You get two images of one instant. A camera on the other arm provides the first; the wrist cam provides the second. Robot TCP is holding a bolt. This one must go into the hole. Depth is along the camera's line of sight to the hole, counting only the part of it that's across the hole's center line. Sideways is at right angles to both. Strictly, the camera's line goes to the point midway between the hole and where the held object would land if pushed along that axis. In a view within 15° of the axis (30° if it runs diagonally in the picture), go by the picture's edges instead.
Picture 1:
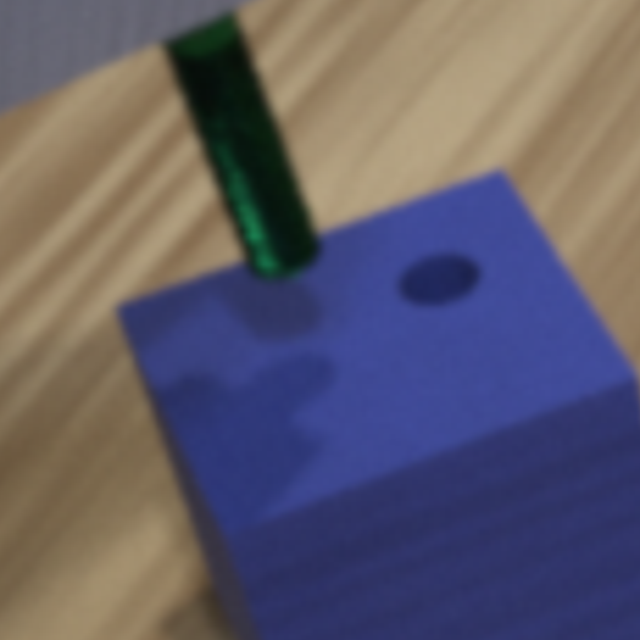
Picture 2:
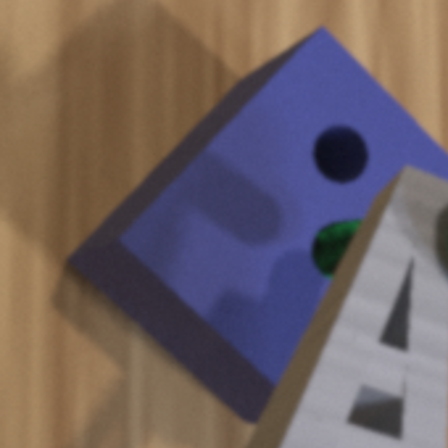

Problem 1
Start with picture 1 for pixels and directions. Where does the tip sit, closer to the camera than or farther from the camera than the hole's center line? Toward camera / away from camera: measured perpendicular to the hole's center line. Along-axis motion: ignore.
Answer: closer

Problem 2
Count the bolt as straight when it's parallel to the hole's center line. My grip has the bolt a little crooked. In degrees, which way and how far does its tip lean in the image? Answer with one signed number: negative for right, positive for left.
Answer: -2.8°

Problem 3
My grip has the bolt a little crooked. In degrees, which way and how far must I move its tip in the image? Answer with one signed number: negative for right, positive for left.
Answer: 2.8°
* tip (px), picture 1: [285, 256]
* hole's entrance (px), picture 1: [439, 279]
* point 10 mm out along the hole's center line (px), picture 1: [413, 181]
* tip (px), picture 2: [337, 250]
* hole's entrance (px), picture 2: [340, 154]
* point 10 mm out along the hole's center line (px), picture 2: [375, 141]
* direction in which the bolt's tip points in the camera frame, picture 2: [-0.42, 0.10, 0.90]
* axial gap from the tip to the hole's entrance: 10.6 mm
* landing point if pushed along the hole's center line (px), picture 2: [302, 257]
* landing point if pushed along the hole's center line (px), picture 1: [317, 361]

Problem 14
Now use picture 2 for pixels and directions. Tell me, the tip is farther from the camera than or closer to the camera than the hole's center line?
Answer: closer

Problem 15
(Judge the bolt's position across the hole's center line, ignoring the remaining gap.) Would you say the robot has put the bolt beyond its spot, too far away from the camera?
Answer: No
